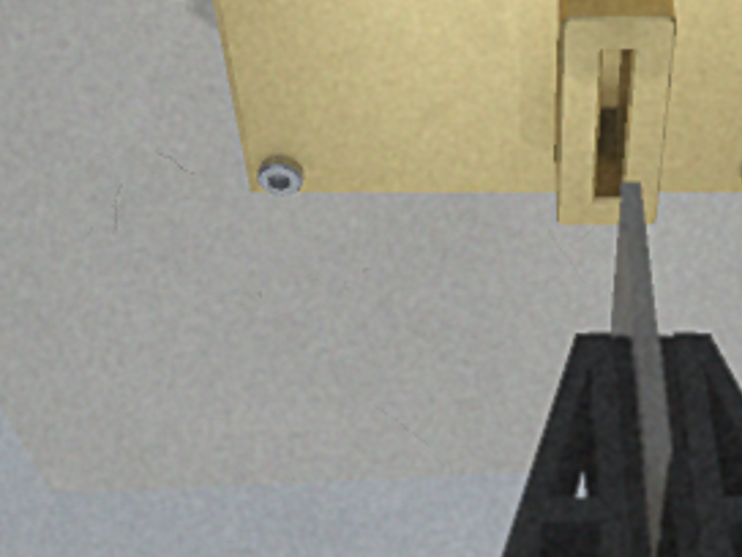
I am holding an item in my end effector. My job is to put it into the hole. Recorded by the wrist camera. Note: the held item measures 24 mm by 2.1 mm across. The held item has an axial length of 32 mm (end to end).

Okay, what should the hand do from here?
It's lined up and straight, so slide it straight in.
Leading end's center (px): (624, 256)
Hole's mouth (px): (612, 130)
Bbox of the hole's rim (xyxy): [594, 51, 632, 200]
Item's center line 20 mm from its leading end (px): (638, 410)
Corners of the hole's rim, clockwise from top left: (603, 51), (632, 51), (621, 200), (594, 200)
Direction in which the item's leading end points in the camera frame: [0.00, -0.62, 0.78]
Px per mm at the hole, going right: 8.0
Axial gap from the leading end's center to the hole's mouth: 21 mm
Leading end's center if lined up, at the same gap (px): (624, 256)
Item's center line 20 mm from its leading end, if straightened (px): (638, 410)
